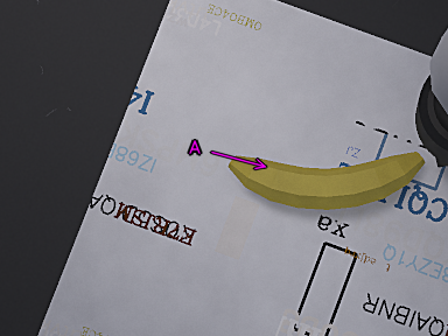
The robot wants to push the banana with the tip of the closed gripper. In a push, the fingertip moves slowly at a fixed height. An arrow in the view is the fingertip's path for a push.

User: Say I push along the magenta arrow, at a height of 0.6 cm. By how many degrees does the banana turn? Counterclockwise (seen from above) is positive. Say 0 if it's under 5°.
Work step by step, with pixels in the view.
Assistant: The push goes from (211, 152) to (265, 166).
In the view, it goes mostly right.
The center of mass is at (326, 182).
The push's line passes through the center of mass.
Pushing right, through the center of mass, slides it with almost no turn.
Answer: 0
